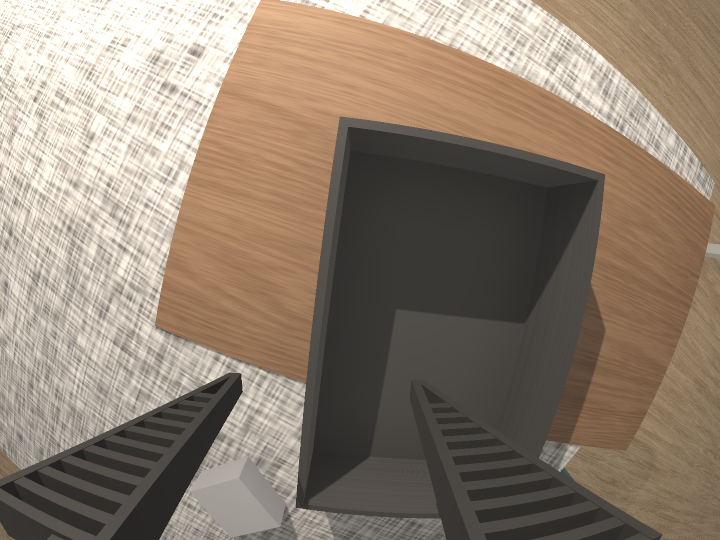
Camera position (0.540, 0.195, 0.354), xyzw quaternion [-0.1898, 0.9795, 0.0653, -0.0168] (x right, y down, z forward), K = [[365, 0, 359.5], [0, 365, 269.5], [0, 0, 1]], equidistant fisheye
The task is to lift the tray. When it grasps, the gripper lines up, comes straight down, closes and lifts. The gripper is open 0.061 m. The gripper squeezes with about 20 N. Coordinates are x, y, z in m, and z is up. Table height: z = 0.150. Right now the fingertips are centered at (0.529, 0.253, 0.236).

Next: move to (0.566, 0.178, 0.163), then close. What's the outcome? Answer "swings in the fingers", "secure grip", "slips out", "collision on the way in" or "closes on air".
secure grip
